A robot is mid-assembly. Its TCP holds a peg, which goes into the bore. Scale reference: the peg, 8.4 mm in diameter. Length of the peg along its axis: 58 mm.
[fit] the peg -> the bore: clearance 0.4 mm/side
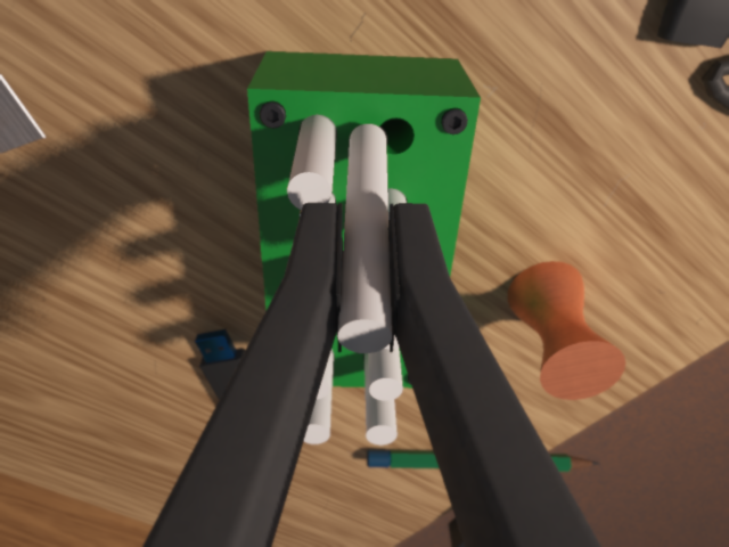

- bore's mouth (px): (395, 136)
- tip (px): (367, 140)
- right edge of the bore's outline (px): (414, 133)
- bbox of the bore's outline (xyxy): [376, 117, 414, 154]
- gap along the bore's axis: 3.1 mm
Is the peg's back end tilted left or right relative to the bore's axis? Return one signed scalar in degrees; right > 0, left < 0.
-3
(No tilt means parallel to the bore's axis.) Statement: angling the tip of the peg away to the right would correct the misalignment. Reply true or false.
false
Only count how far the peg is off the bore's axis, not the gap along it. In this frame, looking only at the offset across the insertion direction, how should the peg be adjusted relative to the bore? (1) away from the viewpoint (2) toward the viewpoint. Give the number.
1
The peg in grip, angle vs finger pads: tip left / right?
right
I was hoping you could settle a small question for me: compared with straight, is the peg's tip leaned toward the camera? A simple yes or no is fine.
Yes
